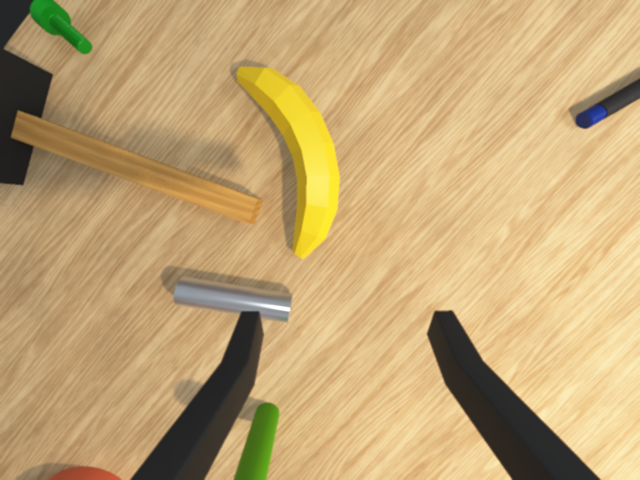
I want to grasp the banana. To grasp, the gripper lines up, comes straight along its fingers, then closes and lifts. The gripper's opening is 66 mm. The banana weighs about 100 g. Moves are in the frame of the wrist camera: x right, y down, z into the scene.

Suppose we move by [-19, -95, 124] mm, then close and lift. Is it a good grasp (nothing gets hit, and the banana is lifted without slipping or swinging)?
Yes.

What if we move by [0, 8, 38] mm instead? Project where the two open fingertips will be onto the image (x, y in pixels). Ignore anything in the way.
[276, 317] and [402, 317]

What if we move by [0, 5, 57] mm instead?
[281, 304] and [393, 304]
